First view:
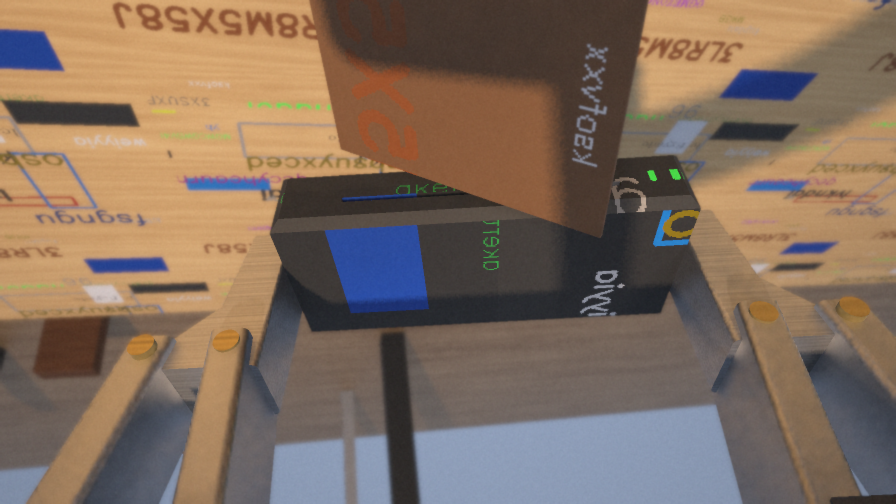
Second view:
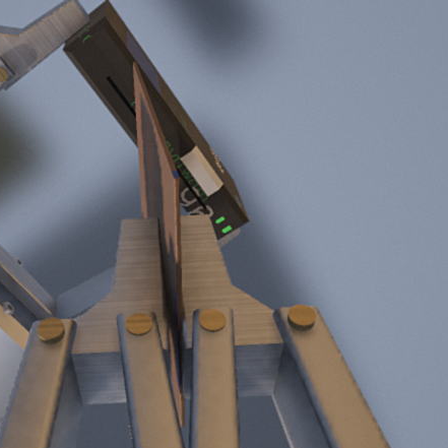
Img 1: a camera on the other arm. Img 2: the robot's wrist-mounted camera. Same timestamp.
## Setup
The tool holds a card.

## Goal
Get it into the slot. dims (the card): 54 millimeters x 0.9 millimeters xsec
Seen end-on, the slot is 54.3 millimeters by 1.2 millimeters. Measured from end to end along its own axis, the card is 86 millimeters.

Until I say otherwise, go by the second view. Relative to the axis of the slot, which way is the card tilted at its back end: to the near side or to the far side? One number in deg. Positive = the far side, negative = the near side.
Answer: -1
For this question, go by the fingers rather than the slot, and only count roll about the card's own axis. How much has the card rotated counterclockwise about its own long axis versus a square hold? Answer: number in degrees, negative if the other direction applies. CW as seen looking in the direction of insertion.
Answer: 0
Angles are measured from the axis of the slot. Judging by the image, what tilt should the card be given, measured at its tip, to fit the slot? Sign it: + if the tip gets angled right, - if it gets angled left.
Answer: 4°
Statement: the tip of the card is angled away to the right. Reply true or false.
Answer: false
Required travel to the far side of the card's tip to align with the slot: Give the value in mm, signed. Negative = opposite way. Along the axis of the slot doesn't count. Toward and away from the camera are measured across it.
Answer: 1.2
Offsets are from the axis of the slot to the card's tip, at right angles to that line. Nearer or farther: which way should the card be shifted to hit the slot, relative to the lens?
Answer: Farther
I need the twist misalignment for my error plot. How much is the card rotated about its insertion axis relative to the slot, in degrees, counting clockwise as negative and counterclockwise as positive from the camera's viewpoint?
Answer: -33°
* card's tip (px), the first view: (458, 188)
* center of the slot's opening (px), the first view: (480, 191)
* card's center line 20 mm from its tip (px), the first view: (454, 87)
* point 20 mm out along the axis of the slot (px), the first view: (478, 103)
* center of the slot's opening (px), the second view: (159, 147)
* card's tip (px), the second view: (139, 152)
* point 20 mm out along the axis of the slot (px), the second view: (163, 172)
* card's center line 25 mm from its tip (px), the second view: (147, 184)
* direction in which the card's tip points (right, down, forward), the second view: [-0.07, -0.50, 0.86]
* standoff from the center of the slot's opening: 5.6 mm
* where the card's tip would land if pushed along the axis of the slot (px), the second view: (139, 145)
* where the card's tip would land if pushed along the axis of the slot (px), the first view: (459, 210)
